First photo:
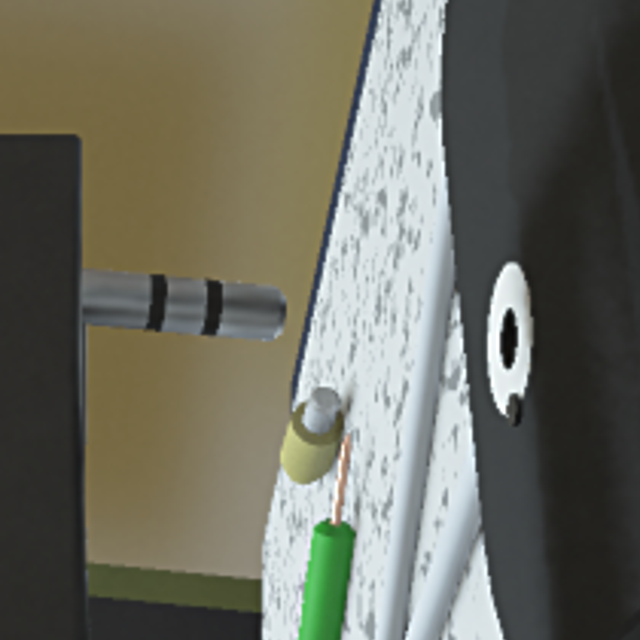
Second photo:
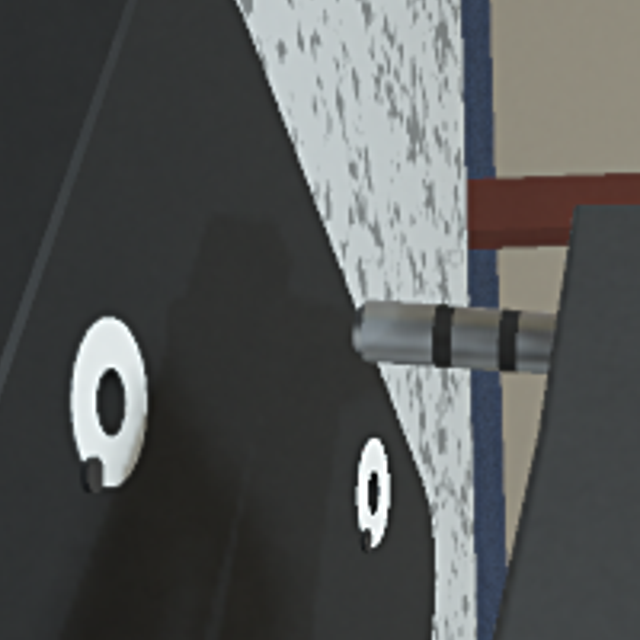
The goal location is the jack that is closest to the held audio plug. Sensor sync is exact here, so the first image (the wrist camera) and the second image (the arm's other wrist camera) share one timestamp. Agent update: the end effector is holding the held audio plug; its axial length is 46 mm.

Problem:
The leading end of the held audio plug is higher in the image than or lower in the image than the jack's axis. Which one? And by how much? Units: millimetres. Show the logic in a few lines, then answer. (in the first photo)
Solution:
Tip at [281, 314], jack at [509, 339]
Gap along the axis ≈ 13.5 mm
Pushed straight in, it lands at [491, 319]
Its miss has a component of 19.6 px toward the top of the picture
Scale that way ≈ 15.99 px/mm
Offset = 19.6 / 15.99 = 1.2 mm
So: 1.2 mm higher
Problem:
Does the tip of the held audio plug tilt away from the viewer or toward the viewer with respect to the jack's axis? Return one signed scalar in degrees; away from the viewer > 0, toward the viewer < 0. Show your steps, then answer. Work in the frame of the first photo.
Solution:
If it were straight, the held audio plug would be seen about 82° from end-on
It's seen about 77° from end-on
Its tail end leans 82 - 77 = 5° toward the viewer, so its tip points away from the viewer
So: 5
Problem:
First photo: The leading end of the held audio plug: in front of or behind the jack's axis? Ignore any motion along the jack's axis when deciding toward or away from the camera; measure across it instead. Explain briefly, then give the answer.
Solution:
The first photo: tip at [281, 314], jack at [509, 339]
The second photo: tip at [357, 330], jack at [110, 402]
Let g be the gap along the axis, d the offset away from the first photo's camera, and s the offset downward in the first photo
s ≈ -1.2 mm
In the first photo it looks 14.1 mm out along the axis: 0.96 g + 0.28 d = 14.1
In the second photo it looks -4.2 mm across the axis (down is positive): -0.89 d + 0.46 s = -4.2
Solving: g = 13.5 mm, d = 4.1 mm
So: Behind
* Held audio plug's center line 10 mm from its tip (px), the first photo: [125, 300]
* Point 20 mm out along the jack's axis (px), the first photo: [184, 332]
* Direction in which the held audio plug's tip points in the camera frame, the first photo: [0.98, 0.08, 0.17]
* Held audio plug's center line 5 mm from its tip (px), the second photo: [451, 336]
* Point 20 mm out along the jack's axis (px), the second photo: [479, 408]
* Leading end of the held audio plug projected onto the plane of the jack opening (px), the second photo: [103, 324]
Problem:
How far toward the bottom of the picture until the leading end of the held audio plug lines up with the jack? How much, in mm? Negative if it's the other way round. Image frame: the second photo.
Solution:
4.3
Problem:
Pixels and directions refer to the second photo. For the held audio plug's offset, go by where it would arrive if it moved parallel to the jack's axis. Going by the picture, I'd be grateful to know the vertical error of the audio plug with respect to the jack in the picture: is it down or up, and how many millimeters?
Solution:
Up, 4.3 mm
